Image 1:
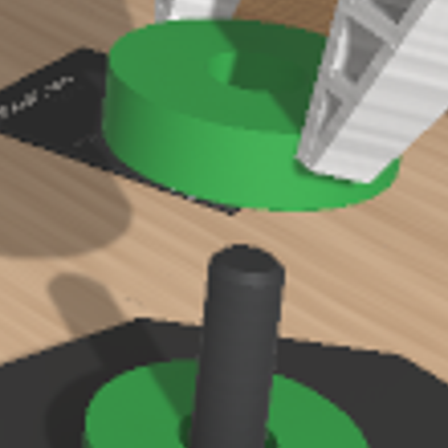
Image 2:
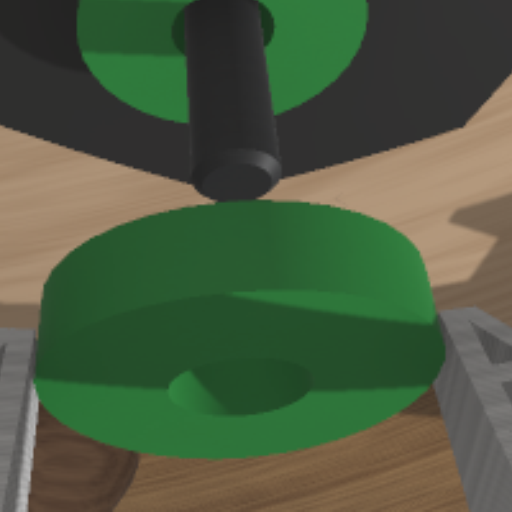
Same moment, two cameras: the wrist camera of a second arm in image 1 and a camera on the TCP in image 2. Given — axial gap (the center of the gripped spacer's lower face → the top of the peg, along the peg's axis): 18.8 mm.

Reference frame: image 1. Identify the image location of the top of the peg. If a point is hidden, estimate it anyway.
x=248, y=258

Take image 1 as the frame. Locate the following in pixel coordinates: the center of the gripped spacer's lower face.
x=249, y=144

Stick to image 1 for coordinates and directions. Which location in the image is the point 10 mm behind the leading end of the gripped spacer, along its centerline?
x=255, y=83

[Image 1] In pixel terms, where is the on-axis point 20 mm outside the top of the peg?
x=261, y=140

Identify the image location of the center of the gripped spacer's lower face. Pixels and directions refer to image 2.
x=235, y=305

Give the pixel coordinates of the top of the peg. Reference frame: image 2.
x=237, y=184

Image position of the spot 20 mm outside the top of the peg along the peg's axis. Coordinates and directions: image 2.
x=248, y=307

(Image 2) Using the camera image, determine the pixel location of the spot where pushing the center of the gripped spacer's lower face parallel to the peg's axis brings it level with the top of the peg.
x=226, y=190

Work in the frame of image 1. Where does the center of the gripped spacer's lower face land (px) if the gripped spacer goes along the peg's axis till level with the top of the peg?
x=236, y=255

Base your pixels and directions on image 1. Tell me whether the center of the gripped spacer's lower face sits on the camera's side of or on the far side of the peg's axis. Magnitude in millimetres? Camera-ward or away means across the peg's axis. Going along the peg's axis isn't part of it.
0.6 mm to the far side

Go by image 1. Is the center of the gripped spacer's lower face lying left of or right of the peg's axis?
left

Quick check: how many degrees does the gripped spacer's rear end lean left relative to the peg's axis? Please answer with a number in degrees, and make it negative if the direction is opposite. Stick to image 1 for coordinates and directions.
0.0

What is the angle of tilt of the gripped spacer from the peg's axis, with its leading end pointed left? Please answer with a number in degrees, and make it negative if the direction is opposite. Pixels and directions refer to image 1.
0.0

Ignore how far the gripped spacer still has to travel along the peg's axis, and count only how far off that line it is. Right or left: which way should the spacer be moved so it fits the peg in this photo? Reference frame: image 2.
right

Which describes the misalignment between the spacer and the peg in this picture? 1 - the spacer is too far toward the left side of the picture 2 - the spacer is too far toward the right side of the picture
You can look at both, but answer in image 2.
1
